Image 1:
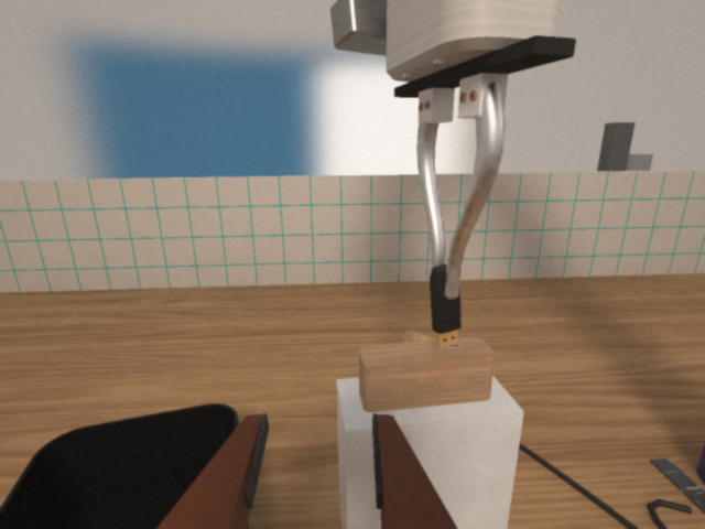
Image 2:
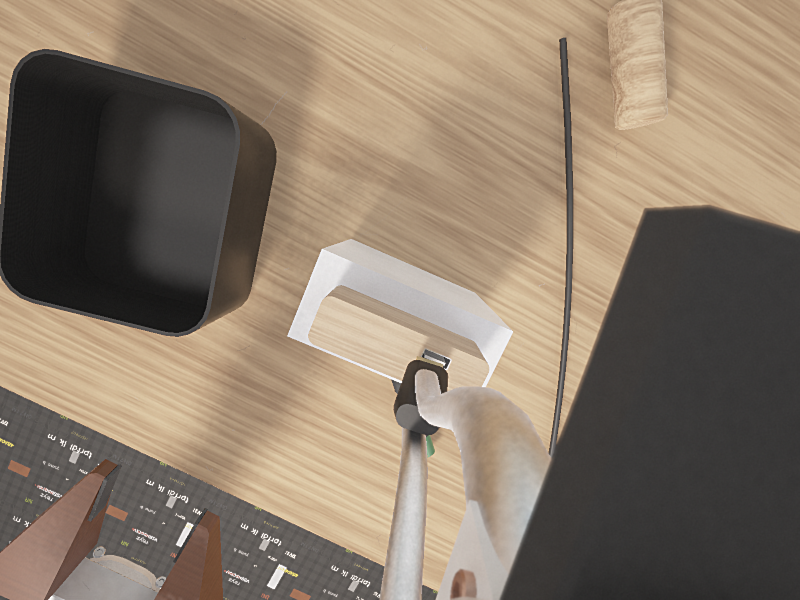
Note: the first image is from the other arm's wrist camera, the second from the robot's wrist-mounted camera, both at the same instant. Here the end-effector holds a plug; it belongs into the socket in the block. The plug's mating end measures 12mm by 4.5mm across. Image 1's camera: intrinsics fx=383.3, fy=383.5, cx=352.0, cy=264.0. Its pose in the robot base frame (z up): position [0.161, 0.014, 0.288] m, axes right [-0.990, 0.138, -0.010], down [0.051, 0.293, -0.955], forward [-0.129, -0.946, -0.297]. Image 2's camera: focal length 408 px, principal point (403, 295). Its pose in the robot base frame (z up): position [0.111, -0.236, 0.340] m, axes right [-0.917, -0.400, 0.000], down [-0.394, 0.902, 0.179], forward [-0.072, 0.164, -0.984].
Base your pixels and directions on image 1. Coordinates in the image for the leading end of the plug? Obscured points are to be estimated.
(447, 345)
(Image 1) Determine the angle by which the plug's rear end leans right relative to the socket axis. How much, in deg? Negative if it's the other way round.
-5
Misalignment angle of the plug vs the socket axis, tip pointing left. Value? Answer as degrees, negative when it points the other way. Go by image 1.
-5
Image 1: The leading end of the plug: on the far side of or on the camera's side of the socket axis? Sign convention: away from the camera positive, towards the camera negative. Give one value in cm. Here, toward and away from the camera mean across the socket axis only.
-0.3
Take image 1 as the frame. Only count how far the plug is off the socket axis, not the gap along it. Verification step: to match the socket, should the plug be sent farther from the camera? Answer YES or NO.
YES
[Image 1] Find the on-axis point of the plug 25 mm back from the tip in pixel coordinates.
(445, 308)
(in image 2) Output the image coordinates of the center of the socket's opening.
(435, 359)
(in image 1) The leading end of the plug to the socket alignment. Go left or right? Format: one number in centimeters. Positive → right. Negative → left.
0.1
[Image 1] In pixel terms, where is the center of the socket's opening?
(449, 345)
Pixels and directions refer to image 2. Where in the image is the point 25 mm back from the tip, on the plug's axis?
(424, 387)
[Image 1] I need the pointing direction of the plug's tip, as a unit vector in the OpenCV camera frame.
[0.12, 0.93, 0.35]
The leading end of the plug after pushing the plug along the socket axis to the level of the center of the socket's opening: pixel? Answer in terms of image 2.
(428, 362)
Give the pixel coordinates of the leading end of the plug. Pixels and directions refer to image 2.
(428, 364)
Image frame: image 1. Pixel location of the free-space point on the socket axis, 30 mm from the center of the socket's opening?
(452, 300)
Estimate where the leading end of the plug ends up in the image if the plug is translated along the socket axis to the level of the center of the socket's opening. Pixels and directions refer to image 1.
(447, 348)
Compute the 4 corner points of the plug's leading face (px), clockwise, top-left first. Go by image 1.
(436, 345), (454, 340), (458, 344), (440, 349)
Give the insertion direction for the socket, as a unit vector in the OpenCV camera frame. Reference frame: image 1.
[0.01, 0.95, 0.30]
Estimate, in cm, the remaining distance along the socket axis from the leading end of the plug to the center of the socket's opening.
0.2 cm
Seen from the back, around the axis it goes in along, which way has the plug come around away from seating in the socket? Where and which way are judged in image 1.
Counterclockwise
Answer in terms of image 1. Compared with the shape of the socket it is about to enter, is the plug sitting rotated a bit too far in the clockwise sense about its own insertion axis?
No
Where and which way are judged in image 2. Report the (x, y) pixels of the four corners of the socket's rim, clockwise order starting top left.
(425, 349), (450, 359), (446, 369), (420, 358)
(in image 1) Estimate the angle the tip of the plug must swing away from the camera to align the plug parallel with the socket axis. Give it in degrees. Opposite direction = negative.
-5
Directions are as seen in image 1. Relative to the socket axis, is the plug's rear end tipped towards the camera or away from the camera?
towards
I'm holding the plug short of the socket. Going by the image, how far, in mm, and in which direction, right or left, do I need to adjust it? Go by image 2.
3 mm, right
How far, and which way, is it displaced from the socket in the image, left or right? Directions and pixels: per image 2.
3 mm left
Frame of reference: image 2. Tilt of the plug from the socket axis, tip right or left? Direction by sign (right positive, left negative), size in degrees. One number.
7
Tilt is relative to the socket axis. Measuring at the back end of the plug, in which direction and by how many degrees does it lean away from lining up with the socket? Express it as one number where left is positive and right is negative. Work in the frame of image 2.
+7°
